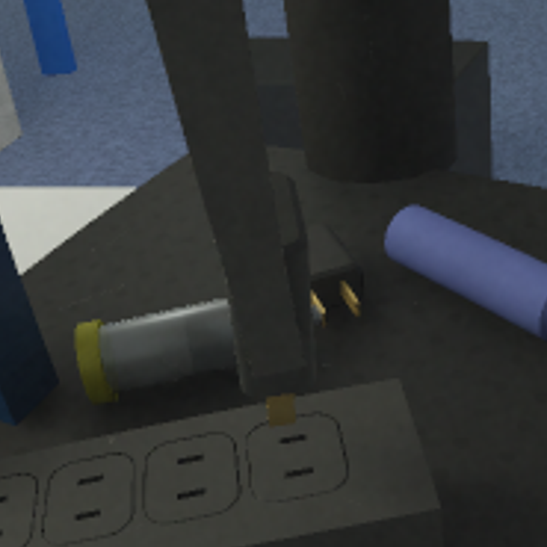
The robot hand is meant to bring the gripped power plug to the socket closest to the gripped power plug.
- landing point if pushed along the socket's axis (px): [289, 451]

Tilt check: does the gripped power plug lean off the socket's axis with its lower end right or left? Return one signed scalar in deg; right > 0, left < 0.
-3.7
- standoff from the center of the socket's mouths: 15 mm
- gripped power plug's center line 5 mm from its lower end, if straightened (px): [276, 388]

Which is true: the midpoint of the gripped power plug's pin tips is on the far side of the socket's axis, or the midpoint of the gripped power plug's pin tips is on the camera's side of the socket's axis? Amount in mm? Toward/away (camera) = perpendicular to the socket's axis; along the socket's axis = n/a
2 mm to the far side

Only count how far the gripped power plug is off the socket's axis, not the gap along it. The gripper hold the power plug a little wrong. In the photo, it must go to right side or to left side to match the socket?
Right side

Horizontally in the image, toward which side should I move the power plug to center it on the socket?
The right.

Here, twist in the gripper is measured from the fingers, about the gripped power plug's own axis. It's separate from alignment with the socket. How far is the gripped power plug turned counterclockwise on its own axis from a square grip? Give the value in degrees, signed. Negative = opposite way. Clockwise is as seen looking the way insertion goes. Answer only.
0.6
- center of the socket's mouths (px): [296, 455]
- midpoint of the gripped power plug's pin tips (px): [279, 404]

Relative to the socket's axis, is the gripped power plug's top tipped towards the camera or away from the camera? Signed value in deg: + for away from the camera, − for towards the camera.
-7.3

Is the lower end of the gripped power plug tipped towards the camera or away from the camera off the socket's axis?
away
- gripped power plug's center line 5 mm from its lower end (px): [277, 390]
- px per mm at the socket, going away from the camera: 2.7

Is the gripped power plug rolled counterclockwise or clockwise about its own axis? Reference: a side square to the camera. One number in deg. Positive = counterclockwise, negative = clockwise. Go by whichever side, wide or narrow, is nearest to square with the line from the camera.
2.2
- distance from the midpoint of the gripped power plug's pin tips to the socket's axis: 2 mm
